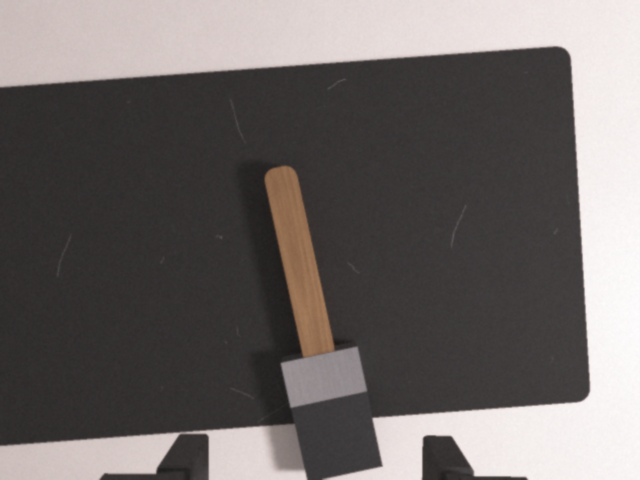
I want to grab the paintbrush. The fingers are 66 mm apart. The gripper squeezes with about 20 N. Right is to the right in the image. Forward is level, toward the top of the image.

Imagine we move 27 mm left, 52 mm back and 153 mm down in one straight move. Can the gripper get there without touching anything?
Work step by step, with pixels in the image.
Path of the gripper's tip: (315, 463) to (273, 427)
Height above the table: 138 mm to -15 mm
After 135 mm, a finger hits the paintbrush at (336, 445).
Answer: No.

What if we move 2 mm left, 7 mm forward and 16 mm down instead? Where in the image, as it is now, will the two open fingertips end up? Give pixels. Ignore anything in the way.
(214, 421) and (406, 422)

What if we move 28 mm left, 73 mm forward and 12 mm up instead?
(98, 226) and (333, 228)

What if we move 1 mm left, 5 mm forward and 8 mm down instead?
(213, 435) and (414, 437)

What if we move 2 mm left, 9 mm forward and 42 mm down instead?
(226, 390) and (393, 391)
